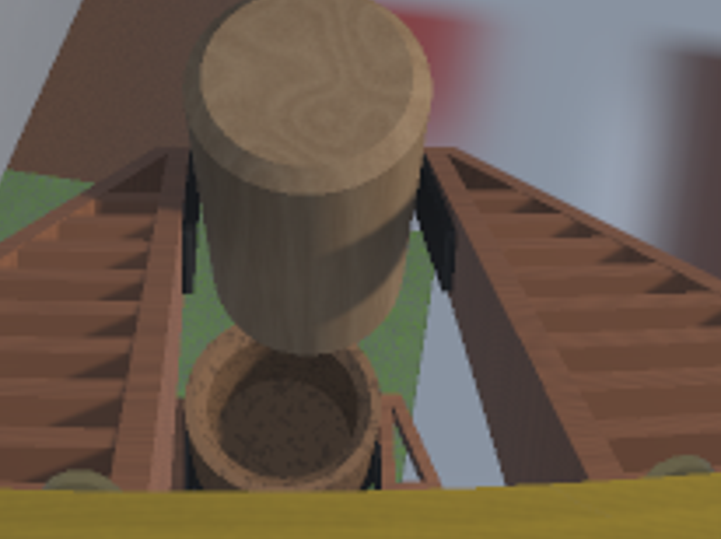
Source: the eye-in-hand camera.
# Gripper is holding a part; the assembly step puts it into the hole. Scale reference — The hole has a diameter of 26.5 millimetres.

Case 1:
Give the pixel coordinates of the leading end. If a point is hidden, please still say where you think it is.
(308, 271)
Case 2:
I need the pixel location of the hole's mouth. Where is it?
(283, 402)
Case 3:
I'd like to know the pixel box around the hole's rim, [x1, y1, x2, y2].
[207, 333, 359, 474]
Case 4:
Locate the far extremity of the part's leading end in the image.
(311, 201)
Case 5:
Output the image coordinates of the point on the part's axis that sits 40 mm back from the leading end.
(307, 117)
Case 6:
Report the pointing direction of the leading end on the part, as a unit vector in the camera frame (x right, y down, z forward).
[0.04, 0.51, 0.86]
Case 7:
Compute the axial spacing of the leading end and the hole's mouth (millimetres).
53 mm
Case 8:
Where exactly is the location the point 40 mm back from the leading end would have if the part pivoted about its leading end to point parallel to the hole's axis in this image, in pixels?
(319, 105)
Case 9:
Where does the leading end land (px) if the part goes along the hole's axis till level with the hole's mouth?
(298, 405)
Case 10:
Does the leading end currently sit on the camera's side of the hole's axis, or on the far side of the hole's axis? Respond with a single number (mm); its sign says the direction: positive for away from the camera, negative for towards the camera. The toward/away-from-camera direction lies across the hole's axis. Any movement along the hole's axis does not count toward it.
0
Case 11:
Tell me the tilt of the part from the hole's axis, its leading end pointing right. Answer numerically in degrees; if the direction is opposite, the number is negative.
2
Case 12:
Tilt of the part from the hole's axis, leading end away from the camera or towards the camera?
Away
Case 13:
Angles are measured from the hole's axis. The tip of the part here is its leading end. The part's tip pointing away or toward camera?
away
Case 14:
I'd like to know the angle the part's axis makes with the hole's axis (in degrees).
3°
